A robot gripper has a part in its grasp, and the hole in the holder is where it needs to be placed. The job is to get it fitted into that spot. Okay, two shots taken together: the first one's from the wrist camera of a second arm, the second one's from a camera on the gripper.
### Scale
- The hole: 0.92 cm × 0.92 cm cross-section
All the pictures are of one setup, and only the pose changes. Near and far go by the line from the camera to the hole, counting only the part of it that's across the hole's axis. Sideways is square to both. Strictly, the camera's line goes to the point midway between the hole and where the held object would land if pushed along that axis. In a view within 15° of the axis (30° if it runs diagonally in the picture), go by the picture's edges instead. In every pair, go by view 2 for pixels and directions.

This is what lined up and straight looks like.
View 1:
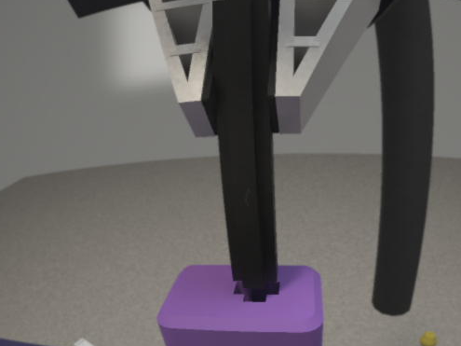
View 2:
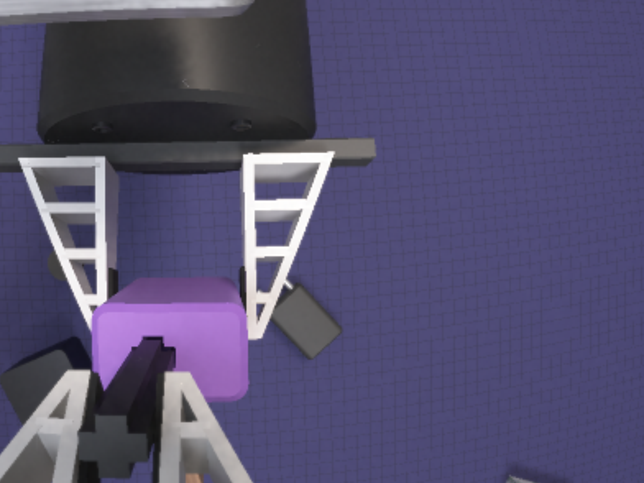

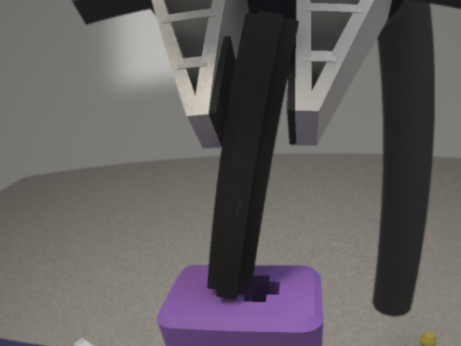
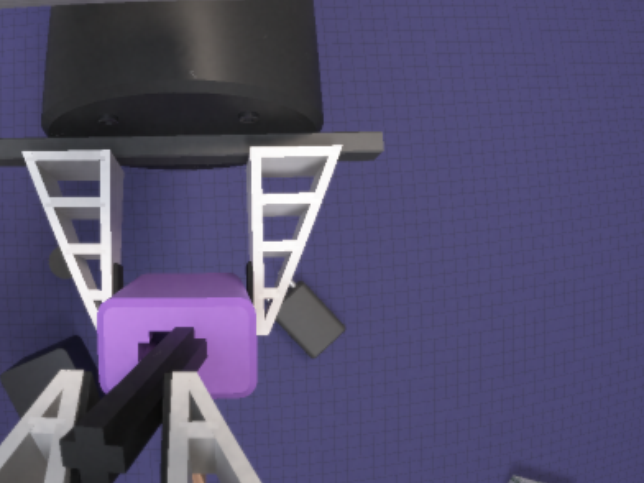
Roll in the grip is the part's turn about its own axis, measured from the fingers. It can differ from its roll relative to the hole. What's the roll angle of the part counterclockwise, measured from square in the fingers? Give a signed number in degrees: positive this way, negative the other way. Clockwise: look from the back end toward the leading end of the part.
2
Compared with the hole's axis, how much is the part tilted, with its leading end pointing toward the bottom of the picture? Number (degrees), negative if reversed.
-5
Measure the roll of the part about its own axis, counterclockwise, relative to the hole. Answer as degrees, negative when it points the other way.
1
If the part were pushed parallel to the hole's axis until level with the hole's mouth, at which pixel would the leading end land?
(186,346)

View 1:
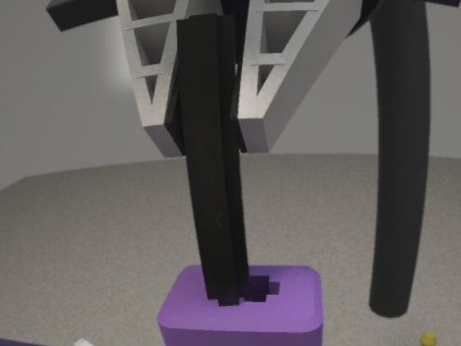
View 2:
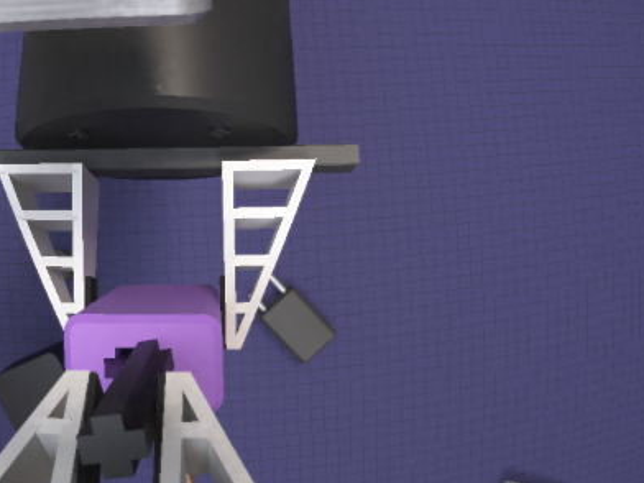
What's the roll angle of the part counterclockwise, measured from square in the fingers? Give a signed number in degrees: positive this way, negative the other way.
9
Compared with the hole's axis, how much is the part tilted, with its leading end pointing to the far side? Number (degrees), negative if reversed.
0
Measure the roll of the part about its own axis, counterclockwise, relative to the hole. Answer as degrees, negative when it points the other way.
9
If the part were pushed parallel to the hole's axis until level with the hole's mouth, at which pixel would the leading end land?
(152,360)

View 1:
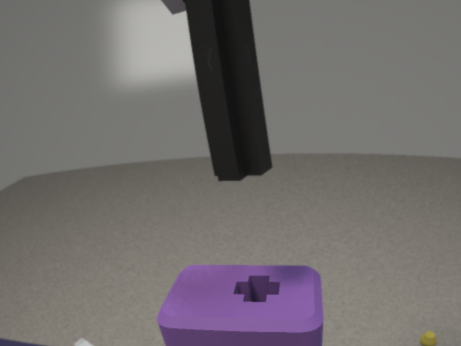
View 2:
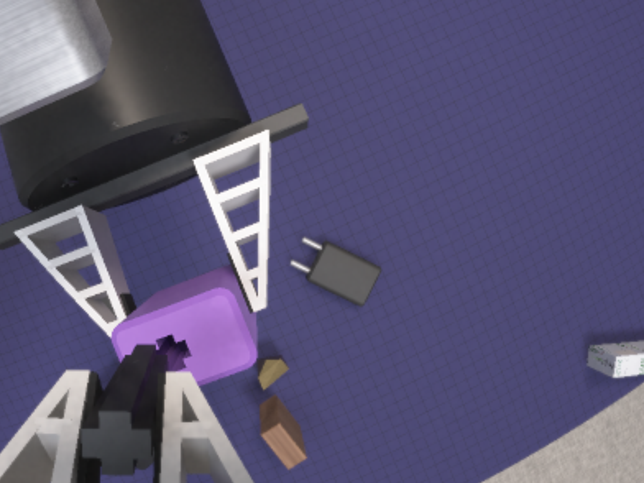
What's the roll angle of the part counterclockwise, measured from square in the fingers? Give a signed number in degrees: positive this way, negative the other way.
0
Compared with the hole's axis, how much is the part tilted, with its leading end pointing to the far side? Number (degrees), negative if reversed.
5
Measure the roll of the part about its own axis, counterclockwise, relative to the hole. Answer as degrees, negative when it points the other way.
-21
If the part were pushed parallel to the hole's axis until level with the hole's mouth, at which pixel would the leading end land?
(164,338)

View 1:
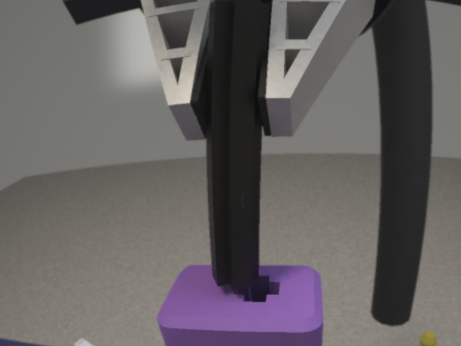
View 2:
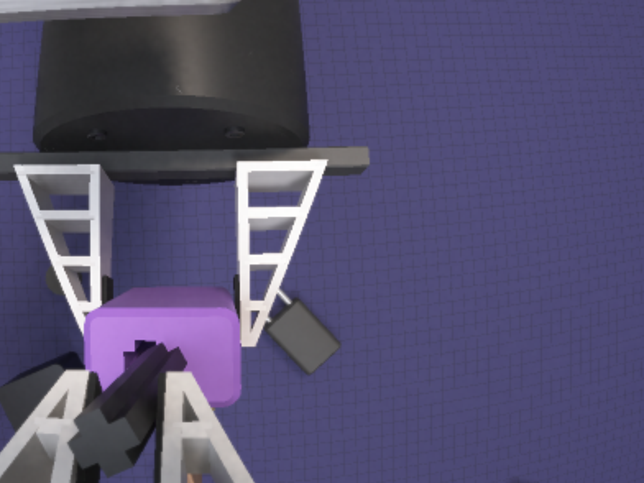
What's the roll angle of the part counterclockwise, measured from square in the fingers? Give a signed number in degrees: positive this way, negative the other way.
28
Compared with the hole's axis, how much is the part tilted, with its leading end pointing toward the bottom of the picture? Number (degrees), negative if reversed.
0
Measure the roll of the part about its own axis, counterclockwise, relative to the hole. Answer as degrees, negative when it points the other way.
28
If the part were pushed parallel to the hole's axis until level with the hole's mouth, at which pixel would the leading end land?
(165,361)

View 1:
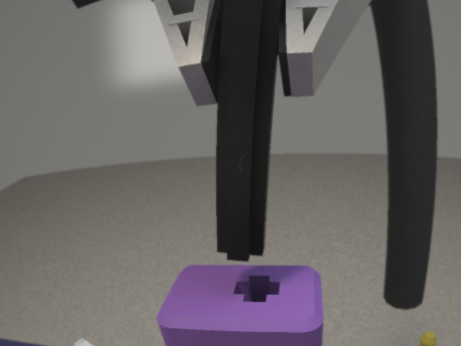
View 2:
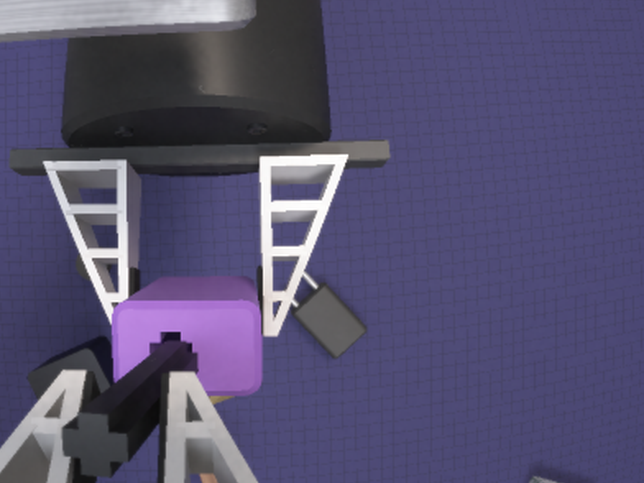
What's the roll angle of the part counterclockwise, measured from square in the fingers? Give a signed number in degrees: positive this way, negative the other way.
0
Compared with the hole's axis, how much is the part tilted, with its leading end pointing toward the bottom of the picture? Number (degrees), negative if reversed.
0
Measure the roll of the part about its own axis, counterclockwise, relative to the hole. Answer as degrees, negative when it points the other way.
0
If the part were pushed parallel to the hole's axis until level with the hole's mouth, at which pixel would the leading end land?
(181,352)
